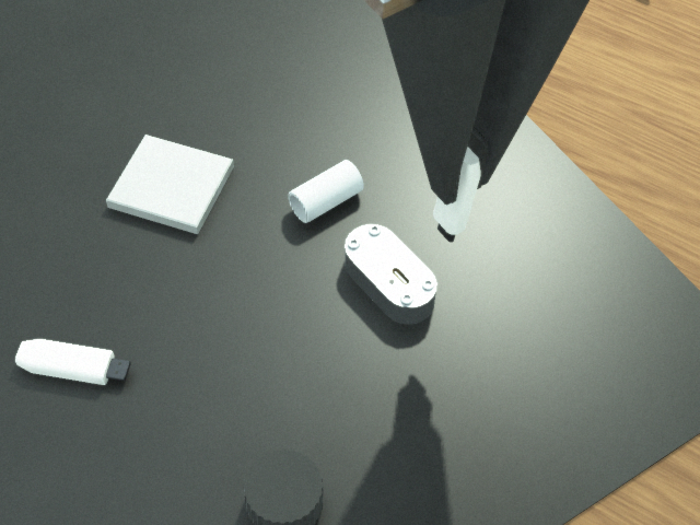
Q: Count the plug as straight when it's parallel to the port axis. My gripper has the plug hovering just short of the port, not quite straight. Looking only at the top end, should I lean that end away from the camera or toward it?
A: Toward the camera.
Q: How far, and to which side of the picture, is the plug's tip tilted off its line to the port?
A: 5.4° to the left
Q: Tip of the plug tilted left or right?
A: Left
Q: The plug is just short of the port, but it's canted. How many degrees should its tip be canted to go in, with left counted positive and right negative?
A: -5.4°
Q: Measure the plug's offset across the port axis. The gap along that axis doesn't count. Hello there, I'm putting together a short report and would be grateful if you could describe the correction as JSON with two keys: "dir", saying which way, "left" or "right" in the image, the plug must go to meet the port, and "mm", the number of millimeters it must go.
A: {"dir": "left", "mm": 14.7}
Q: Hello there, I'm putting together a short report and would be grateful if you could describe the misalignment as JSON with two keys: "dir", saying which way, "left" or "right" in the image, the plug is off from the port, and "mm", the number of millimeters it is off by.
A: {"dir": "right", "mm": 14.7}
